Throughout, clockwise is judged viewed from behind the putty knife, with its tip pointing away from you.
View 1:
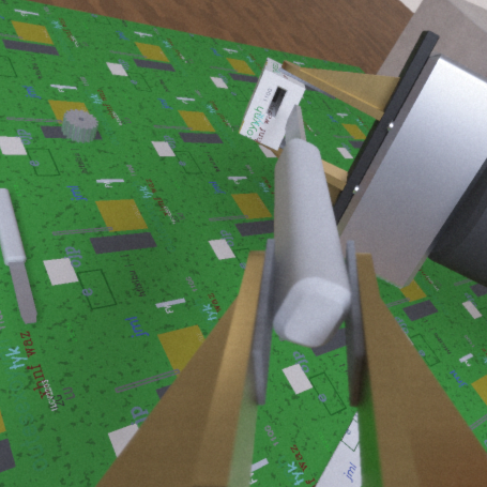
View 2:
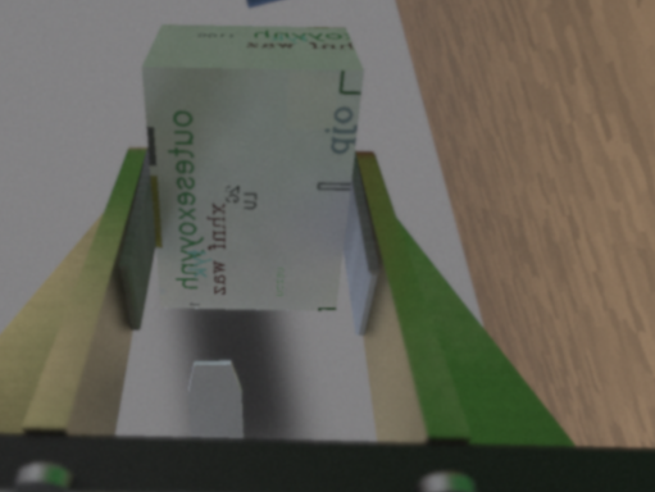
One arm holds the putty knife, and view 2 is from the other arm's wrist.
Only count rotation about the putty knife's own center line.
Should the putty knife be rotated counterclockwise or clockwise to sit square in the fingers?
Counterclockwise
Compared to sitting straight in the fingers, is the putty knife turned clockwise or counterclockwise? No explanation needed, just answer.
Clockwise
